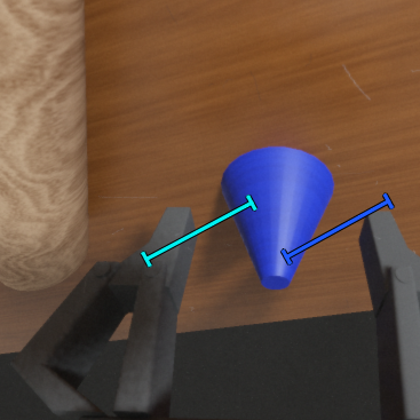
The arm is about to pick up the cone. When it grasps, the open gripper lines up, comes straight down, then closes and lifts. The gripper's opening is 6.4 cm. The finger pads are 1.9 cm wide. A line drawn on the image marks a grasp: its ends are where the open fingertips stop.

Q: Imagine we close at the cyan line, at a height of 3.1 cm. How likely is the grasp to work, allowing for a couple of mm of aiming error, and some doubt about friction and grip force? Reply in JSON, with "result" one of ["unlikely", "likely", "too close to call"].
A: {"result": "unlikely"}
